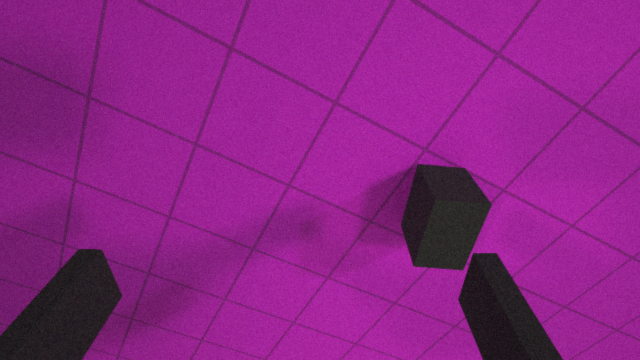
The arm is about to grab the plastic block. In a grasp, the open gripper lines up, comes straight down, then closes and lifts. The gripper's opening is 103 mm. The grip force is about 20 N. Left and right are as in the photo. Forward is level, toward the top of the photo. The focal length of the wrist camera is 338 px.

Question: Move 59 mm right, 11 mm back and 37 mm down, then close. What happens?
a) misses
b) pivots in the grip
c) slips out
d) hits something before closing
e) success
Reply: e

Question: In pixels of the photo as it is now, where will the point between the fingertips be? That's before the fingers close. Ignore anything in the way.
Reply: (445, 226)
